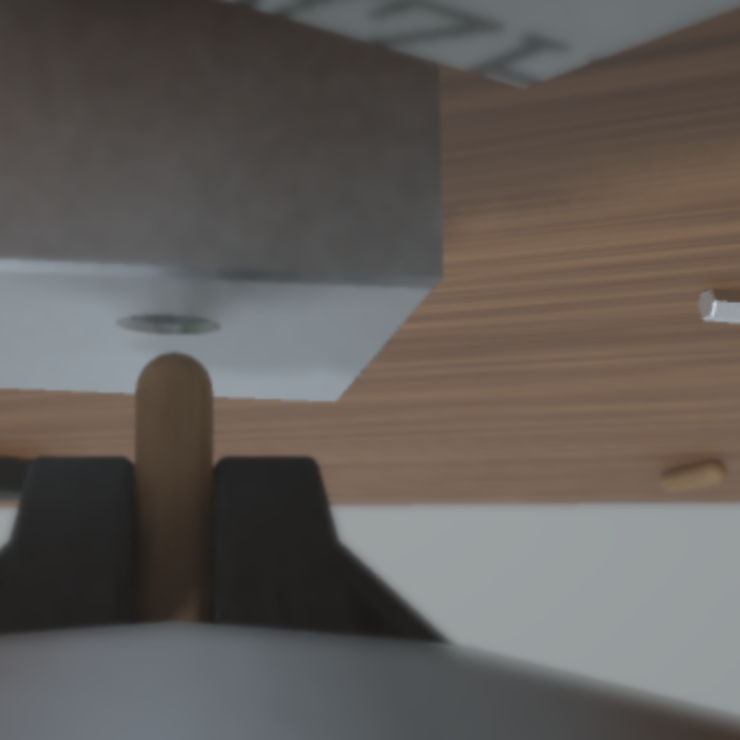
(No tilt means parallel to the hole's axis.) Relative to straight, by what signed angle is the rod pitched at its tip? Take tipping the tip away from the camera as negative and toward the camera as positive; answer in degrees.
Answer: -3°
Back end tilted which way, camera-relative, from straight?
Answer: Toward the camera.
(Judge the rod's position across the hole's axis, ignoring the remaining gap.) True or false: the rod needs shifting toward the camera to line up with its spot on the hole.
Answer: True
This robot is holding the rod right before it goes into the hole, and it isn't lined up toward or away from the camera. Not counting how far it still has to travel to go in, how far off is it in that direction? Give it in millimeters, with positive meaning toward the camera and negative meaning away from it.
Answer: -1.8 mm
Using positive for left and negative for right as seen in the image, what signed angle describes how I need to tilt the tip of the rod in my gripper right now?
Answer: -2°
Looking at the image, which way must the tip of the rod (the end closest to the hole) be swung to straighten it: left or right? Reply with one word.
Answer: right
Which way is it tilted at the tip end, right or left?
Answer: left
